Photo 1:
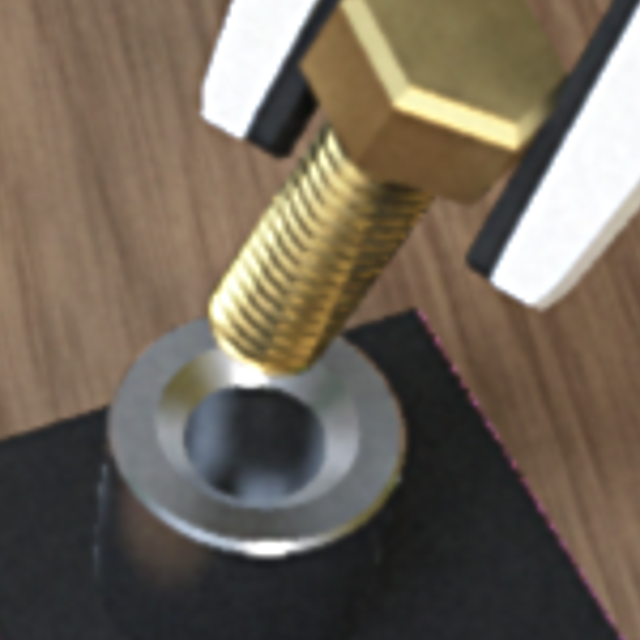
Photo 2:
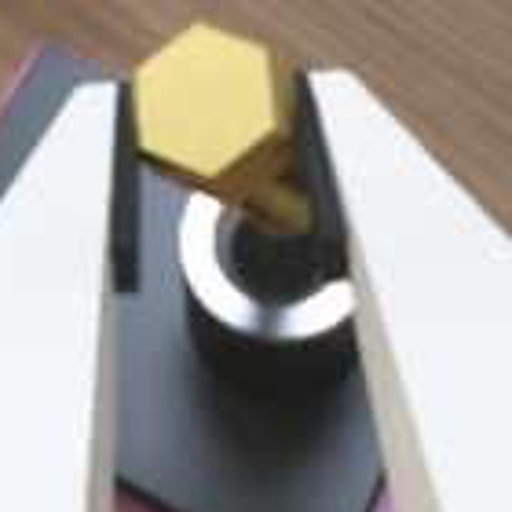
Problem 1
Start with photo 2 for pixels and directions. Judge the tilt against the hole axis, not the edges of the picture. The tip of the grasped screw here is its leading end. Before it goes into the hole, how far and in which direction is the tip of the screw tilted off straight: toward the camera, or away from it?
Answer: 11° away from the camera

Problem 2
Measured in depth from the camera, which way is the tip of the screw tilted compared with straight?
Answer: Away from the camera

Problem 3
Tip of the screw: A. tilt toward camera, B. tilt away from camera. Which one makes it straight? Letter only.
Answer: A

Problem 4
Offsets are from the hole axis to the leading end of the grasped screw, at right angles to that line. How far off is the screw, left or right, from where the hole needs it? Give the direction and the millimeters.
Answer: 0.7 mm right

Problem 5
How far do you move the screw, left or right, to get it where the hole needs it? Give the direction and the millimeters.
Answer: 0.7 mm left

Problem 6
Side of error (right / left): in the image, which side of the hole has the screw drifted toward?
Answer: Right

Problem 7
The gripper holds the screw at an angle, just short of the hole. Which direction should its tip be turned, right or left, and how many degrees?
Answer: Left, 13 degrees

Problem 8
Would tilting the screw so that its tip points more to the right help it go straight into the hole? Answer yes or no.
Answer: no

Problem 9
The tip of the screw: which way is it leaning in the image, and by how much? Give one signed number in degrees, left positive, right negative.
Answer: -13°
